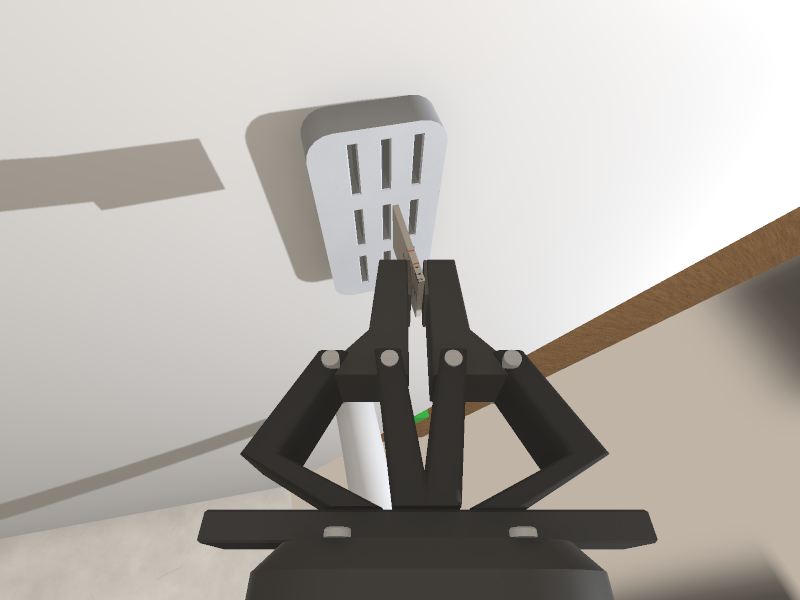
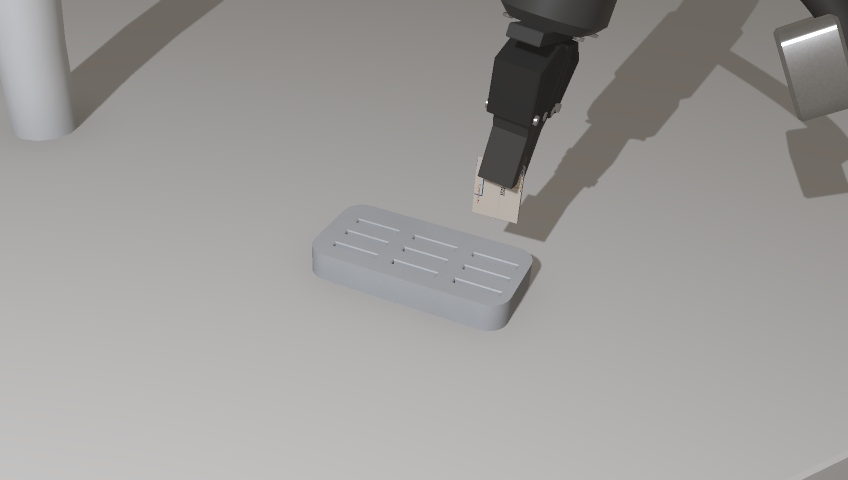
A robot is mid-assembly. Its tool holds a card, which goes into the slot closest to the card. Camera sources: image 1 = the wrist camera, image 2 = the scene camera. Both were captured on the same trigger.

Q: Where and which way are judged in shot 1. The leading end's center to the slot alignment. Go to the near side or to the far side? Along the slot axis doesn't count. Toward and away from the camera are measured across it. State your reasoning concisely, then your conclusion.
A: Shot 1: leading end at (395, 227), slot at (385, 166)
Shot 2: leading end at (494, 217), slot at (485, 273)
Let g be the gap along the axis, d the offset away from shot 1's camera, and s the offset to the right in shot 1
s ≈ -4.2 mm
In shot 1 it looks 21.1 mm out along the axis: 0.68 g + 0.73 d + 0.01 s = 21.1
In shot 2 it looks 1.3 mm across the axis (right is positive): -1.0 d - 0.05 s = 1.3
Solving: g = 32.3 mm, d = -1.1 mm
Answer: Far side
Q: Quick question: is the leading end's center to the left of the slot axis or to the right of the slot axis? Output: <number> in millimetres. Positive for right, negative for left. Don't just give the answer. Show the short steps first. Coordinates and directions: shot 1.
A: Leading end at (395, 227), slot at (385, 166)
Gap along the axis ≈ 32.3 mm
Pushed straight in, it lands at (375, 168)
Its miss has a component of 10.3 px left
Scale that way ≈ 2.44 px/mm
Offset = 10.3 / 2.44 = 4.2 mm
Answer: -4.2
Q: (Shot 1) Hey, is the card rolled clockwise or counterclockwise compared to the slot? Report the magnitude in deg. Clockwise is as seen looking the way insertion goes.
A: 1° counterclockwise
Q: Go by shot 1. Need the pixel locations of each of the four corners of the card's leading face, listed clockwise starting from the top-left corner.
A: (392, 205), (398, 203), (398, 246), (393, 247)
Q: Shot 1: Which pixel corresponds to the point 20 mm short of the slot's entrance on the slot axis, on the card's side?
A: (398, 201)
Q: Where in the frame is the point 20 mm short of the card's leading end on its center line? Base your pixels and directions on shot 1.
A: (410, 271)
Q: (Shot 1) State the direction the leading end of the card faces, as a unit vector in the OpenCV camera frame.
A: [-0.26, -0.84, 0.48]
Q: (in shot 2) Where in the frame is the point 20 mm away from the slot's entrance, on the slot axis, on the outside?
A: (489, 241)
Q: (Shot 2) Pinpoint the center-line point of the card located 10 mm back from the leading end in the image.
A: (496, 200)
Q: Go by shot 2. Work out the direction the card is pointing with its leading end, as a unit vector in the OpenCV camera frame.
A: [-0.05, 0.83, 0.55]
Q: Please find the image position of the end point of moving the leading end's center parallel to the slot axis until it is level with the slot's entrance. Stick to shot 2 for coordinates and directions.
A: (488, 268)
